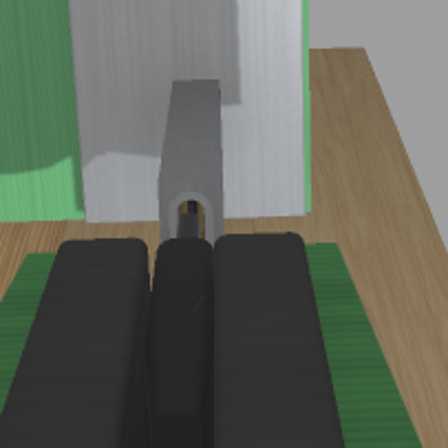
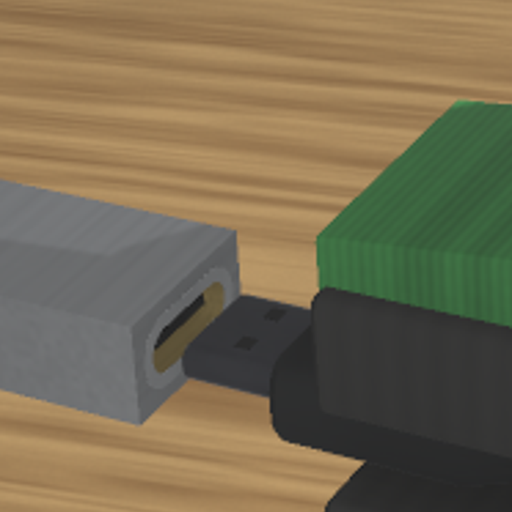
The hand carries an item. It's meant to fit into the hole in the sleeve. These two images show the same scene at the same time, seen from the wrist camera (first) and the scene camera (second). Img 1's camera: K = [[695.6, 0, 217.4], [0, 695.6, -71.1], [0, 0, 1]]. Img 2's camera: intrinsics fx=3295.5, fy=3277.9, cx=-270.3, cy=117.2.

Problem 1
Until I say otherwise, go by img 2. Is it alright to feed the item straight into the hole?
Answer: Yes. It's lined up and straight, so guide it straight in.
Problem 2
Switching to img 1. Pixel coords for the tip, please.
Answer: [190, 245]
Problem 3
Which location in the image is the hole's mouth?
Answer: [192, 235]
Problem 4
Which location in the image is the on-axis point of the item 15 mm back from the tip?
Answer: [184, 354]
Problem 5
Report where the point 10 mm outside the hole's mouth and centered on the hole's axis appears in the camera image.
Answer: [188, 299]
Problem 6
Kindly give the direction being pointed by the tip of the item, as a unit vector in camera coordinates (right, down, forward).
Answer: [0.00, -0.18, 0.98]
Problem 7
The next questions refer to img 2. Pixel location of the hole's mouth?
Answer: [188, 326]
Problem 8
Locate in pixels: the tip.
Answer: [213, 334]
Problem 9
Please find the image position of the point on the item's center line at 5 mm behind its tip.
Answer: [286, 352]
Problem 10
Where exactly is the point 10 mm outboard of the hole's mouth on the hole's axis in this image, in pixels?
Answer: [335, 361]
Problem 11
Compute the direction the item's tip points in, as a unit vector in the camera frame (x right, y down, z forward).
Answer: [-0.79, -0.17, 0.59]
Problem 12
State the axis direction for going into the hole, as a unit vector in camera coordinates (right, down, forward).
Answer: [-0.79, -0.17, 0.58]
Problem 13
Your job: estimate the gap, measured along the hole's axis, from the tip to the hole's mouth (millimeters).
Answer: 1.7
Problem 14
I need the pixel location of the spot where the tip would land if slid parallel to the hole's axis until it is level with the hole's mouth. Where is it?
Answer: [189, 329]
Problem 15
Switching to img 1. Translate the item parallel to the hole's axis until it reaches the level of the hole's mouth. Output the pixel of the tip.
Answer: [190, 236]
